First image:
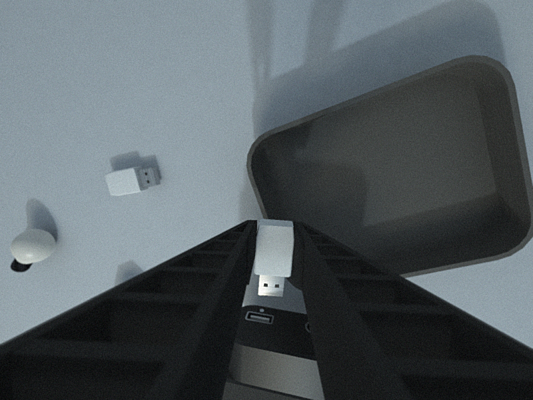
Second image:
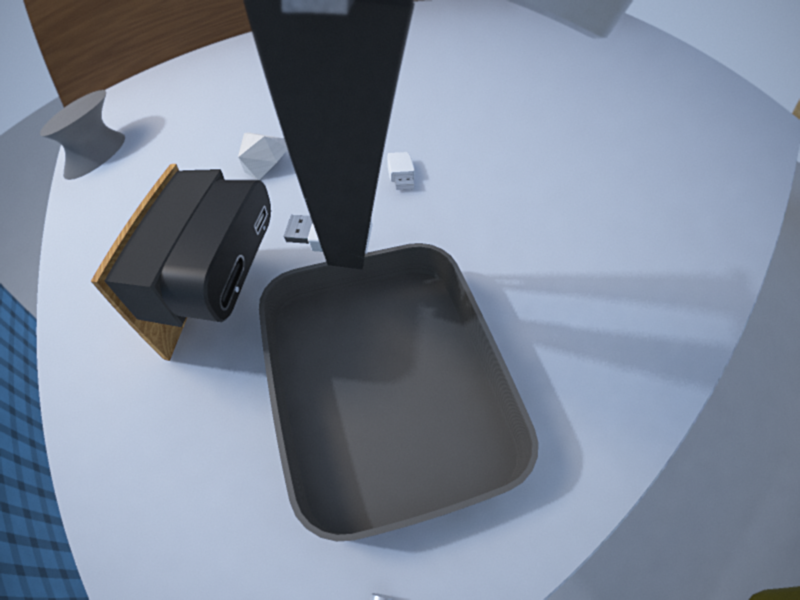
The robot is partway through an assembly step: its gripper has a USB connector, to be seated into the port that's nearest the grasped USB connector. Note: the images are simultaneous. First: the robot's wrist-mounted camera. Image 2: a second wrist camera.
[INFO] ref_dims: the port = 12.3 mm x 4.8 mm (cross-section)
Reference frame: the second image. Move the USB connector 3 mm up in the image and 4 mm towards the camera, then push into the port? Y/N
No. That move goes the wrong way. Turn the USB connector 9° clockwise, as seen from its rear end. Move the USB connector 3 mm up in the image and 4 mm away from the camera. Then push it straight in.
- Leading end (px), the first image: (270, 293)
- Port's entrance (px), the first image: (259, 317)
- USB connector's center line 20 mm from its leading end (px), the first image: (273, 255)
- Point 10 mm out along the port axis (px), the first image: (260, 300)
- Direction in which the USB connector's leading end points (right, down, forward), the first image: [-0.07, 0.96, 0.26]
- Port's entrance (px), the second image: (261, 219)
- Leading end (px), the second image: (288, 228)
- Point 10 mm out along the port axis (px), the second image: (281, 220)
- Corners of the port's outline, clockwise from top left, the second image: (264, 206), (266, 214), (257, 233), (255, 225)
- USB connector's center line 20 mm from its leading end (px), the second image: (331, 231)
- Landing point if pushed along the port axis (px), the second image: (257, 226)
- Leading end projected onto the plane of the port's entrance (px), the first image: (268, 319)

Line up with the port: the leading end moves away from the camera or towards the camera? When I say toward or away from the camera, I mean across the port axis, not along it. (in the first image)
Away

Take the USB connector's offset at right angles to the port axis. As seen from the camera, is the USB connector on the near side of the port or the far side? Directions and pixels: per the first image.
near
